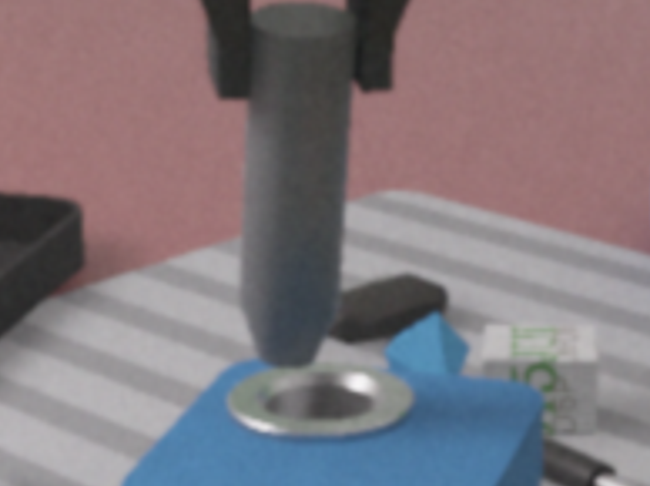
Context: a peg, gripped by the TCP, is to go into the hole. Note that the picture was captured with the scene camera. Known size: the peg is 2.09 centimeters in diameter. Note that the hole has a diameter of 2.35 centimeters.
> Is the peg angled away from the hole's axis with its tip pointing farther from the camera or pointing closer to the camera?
farther
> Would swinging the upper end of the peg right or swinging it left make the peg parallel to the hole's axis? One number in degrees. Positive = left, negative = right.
4
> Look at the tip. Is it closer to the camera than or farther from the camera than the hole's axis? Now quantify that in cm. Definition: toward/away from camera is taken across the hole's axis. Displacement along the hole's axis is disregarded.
0.1 cm closer
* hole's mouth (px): (320, 396)
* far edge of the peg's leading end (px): (286, 341)
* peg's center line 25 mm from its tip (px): (292, 245)
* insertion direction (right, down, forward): [0.03, 0.91, 0.42]
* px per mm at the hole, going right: 4.7
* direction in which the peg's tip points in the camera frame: [-0.04, 0.86, 0.51]
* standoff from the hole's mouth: 1.0 cm
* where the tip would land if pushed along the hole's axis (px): (287, 399)
